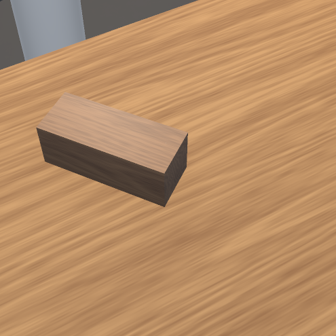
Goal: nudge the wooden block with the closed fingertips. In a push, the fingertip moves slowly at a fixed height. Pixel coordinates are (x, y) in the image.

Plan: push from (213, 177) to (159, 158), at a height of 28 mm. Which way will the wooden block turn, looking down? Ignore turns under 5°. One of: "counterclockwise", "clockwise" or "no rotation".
no rotation
